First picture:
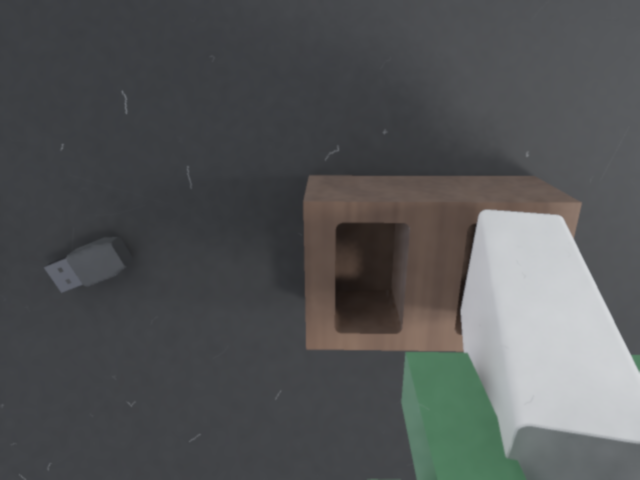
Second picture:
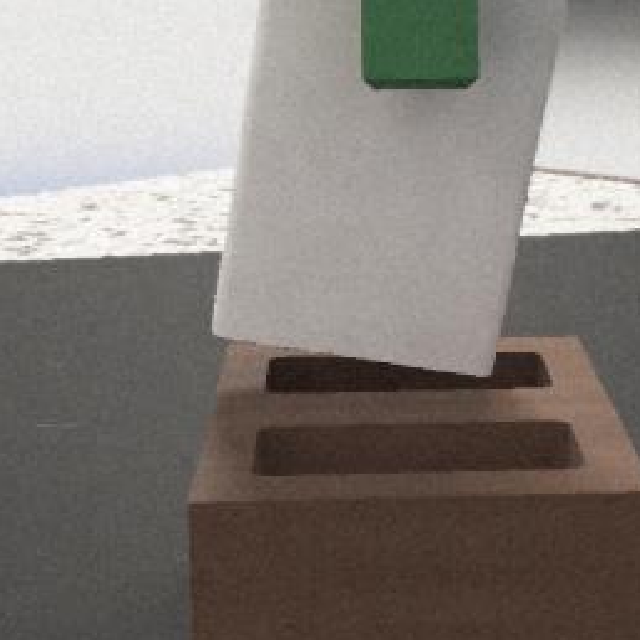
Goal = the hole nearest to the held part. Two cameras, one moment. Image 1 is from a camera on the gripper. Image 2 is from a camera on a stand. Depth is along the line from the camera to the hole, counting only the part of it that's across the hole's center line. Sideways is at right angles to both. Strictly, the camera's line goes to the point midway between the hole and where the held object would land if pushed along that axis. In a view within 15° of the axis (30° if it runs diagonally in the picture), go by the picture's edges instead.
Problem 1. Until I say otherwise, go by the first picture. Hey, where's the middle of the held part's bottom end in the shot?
(507, 269)
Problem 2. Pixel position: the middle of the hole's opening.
(496, 282)
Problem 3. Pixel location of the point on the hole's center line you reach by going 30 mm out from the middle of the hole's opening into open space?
(537, 338)
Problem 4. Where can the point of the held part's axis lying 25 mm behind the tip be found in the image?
(521, 328)
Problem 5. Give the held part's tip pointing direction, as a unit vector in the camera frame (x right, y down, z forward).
[0.22, -0.52, 0.82]
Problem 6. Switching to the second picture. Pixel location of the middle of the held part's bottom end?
(352, 327)
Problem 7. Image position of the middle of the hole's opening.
(407, 371)
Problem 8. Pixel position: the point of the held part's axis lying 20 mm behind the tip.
(376, 193)
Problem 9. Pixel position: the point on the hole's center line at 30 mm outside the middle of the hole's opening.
(404, 159)
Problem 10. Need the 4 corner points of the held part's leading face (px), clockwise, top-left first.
(220, 277), (484, 317), (492, 379), (209, 337)
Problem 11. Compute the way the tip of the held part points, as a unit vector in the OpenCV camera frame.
[-0.18, 0.91, 0.37]
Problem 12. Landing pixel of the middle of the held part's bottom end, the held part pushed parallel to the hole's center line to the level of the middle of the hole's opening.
(353, 373)
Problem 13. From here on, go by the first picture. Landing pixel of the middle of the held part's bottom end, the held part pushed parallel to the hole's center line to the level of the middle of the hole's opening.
(499, 260)
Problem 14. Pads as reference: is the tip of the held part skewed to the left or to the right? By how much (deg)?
Right, 11.0°
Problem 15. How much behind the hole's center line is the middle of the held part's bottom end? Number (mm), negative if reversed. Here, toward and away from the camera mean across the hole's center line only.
-6
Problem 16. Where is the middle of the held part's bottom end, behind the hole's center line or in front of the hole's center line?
In front
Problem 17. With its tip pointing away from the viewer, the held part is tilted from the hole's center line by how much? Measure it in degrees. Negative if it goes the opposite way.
-0.6
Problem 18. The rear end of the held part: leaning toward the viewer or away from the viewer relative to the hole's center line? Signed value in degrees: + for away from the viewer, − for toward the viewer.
0.6
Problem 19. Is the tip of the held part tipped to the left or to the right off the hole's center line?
Right
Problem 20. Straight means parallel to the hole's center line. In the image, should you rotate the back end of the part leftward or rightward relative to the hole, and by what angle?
Rightward, 15.0°
